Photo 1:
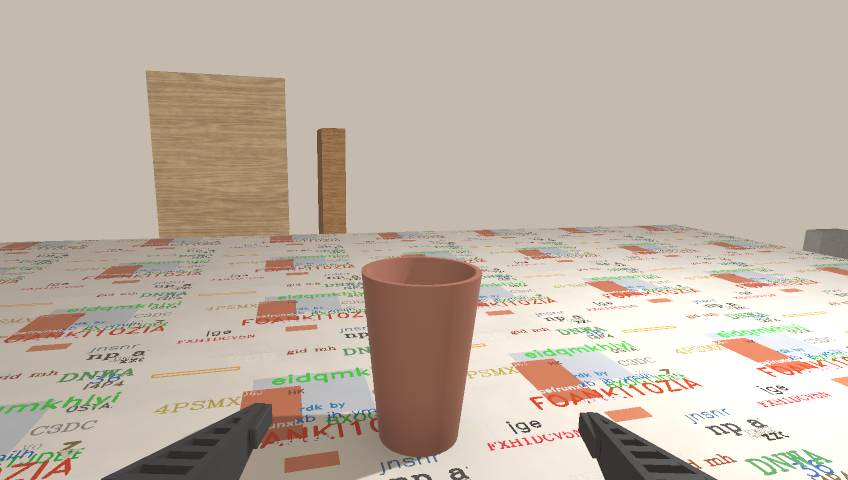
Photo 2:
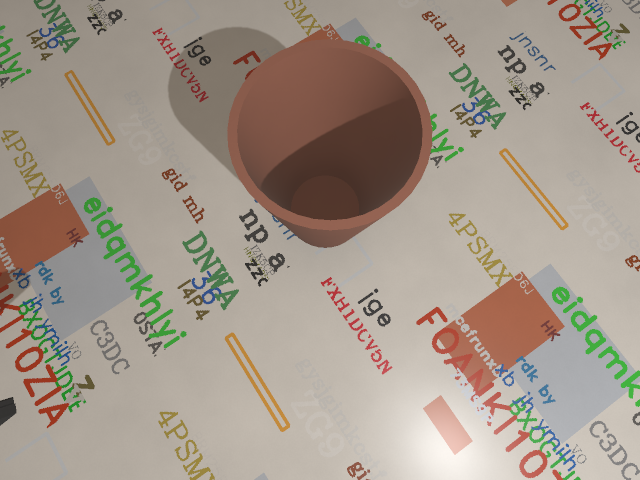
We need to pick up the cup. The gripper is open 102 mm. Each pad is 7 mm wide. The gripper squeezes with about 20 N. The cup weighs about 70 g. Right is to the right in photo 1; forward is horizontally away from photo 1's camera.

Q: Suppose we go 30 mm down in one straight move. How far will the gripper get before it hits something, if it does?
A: All the way
